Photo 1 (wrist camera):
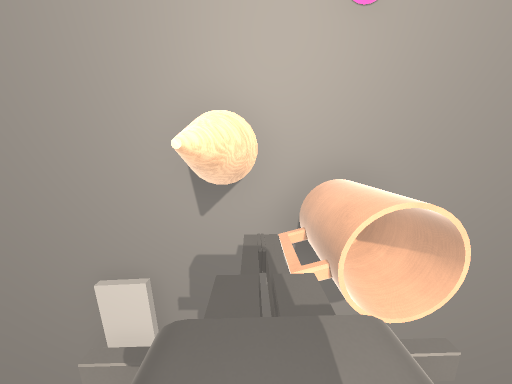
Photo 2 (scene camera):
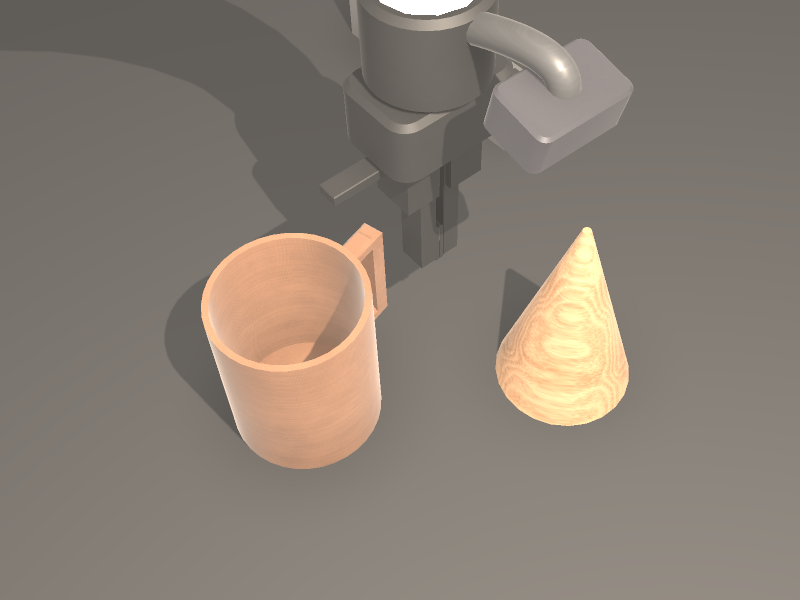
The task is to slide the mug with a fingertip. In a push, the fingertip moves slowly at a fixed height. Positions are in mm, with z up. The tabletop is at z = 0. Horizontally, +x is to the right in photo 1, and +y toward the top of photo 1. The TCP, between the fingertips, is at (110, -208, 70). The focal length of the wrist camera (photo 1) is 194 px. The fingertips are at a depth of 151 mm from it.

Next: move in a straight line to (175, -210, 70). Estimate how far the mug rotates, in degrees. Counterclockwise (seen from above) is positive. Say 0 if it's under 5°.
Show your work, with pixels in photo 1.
The push goes from (260, 243) to (342, 245).
In photo 1, it goes mostly right.
The center of mass is at (349, 232). Projected to the push's height, it's at (366, 245).
The push's line passes through the center of mass.
Pushing right, through the center of mass, slides it with almost no turn.
Answer: 0

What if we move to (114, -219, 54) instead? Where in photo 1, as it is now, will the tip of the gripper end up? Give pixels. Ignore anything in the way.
(264, 247)

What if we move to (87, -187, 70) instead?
(229, 217)
